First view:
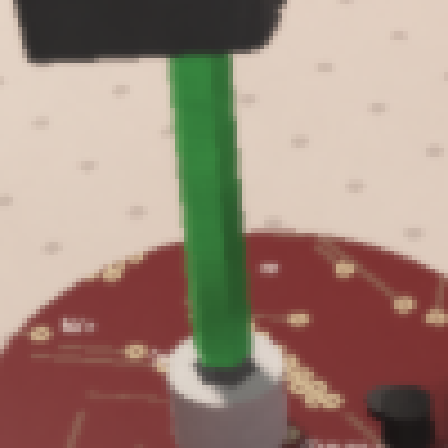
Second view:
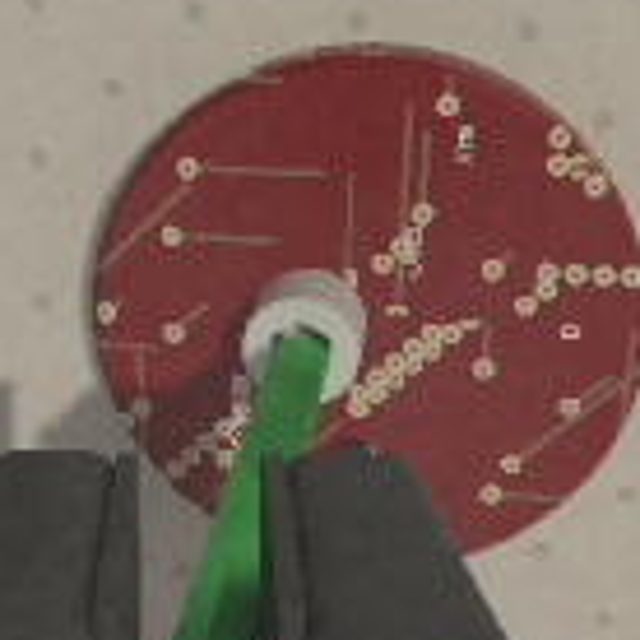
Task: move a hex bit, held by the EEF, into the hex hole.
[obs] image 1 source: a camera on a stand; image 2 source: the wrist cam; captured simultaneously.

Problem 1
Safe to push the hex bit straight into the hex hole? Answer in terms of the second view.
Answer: Yes. It's lined up and straight, so slide it straight in.
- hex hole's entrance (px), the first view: (225, 366)
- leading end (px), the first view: (223, 352)
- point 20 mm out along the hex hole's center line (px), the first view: (209, 173)
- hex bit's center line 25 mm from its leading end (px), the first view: (203, 105)
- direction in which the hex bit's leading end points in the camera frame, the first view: [0.06, 0.78, 0.62]
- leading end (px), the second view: (300, 358)
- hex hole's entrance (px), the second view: (300, 352)
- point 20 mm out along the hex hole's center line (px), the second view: (267, 463)
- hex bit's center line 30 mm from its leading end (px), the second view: (245, 543)
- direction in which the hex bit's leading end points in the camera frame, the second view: [0.17, -0.43, 0.89]
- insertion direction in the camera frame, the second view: [0.17, -0.43, 0.89]
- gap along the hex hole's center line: 1.4 mm
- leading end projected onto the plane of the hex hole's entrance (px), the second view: (302, 352)
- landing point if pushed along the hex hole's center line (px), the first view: (224, 365)
